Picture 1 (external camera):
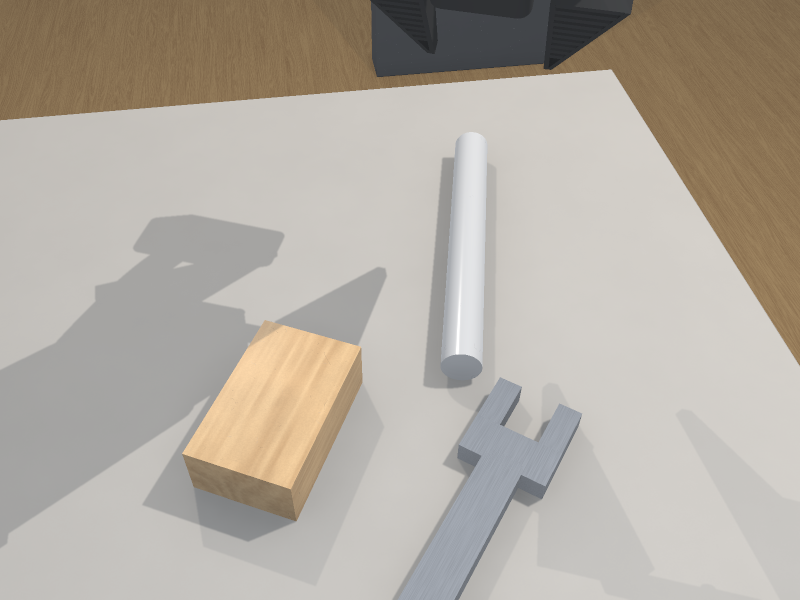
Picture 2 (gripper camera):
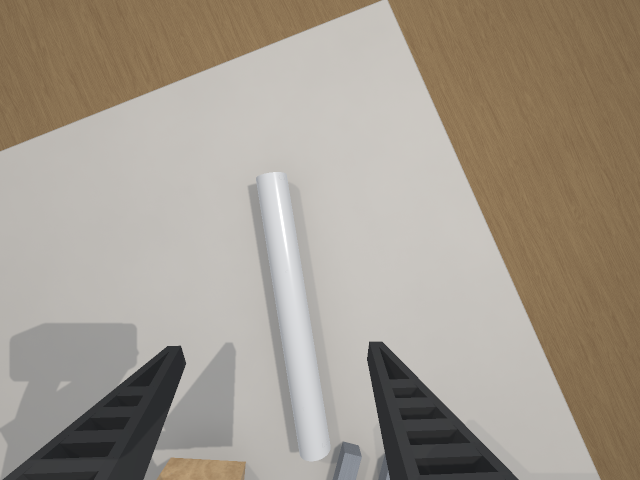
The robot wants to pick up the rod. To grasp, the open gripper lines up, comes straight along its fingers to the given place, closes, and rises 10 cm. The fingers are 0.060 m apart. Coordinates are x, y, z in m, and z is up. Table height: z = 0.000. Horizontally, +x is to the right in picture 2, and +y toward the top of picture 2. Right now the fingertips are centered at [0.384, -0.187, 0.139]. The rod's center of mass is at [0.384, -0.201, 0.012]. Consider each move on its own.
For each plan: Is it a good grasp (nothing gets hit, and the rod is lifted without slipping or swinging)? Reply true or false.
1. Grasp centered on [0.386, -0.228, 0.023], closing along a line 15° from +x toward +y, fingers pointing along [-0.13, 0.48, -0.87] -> false
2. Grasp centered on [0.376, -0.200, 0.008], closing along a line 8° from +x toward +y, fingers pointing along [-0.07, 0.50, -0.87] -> true
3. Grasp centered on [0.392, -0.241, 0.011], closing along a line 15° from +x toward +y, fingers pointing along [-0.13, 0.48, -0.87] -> true
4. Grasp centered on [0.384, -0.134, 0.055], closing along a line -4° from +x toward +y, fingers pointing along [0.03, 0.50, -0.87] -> false
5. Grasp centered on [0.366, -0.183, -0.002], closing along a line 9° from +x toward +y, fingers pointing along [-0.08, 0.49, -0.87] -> false
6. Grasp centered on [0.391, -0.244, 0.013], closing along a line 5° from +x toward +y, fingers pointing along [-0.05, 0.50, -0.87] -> true
